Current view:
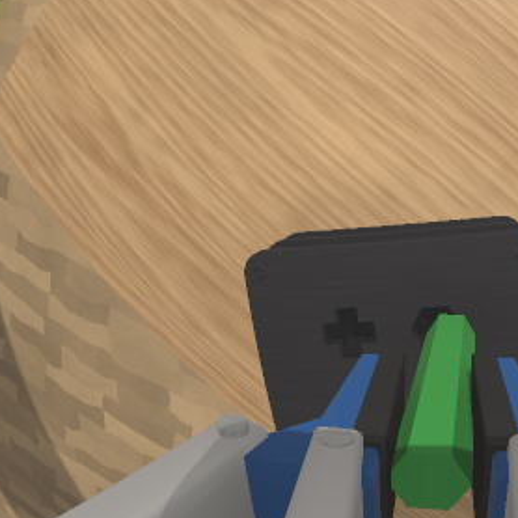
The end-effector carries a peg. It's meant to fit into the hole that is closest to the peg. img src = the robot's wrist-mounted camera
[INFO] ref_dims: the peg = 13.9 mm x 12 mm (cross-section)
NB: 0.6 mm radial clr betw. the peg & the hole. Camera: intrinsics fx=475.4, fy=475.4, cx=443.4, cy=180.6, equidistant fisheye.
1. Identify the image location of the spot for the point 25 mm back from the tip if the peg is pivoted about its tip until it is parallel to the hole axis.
(453, 371)
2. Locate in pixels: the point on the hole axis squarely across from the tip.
(436, 331)
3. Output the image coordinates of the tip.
(451, 334)
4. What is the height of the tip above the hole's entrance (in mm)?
3.1
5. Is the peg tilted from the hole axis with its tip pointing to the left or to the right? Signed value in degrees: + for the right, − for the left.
+4.1
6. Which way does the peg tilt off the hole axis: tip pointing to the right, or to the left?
right
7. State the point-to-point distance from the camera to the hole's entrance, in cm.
14.1 cm
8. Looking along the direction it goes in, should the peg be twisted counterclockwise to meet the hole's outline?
Yes.
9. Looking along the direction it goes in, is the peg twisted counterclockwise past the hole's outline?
No.
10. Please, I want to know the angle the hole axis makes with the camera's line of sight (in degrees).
20.7
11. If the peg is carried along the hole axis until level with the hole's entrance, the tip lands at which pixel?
(450, 330)
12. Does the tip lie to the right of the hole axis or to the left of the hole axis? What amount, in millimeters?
4.2 mm right
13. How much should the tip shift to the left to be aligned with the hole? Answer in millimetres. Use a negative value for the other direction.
+4.2
